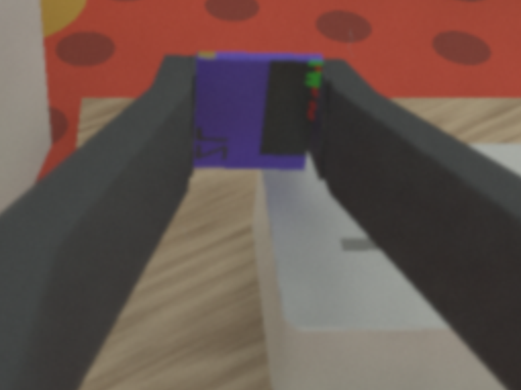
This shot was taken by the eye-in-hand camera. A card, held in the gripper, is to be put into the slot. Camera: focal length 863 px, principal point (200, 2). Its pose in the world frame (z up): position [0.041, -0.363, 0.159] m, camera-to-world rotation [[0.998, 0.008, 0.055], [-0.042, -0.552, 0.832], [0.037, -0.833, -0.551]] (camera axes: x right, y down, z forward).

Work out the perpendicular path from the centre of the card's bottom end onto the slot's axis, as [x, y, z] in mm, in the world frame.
[29.2, -20.2, 0.0]
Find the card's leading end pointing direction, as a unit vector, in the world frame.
[0.01, 0.10, -1.00]
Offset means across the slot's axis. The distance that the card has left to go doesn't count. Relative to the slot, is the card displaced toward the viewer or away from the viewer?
Away from the viewer
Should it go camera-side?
Yes.
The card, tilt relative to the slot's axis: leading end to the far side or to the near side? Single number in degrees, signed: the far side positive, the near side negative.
5
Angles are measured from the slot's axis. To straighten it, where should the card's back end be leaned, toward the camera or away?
It should be leaned away from the camera.
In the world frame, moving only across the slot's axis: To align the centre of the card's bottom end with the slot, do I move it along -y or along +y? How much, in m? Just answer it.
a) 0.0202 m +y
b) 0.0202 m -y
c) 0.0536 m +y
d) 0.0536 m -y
b
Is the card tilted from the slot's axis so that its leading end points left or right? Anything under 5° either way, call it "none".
none
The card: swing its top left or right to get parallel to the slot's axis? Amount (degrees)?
Left, 1°
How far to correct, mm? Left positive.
-33.6 mm
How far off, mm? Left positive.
33.6 mm
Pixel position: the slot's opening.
(404, 243)
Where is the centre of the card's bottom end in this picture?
(248, 166)
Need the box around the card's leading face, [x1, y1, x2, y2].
[192, 161, 304, 171]
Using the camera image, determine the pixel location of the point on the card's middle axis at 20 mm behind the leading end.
(255, 100)
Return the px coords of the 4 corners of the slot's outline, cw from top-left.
(339, 238), (464, 237), (469, 249), (342, 250)
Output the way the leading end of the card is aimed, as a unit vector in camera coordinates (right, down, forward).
[-0.03, 0.78, 0.63]
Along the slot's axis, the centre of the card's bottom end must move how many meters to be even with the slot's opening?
0.0015 m
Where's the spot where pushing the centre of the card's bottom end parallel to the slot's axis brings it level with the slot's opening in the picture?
(247, 171)
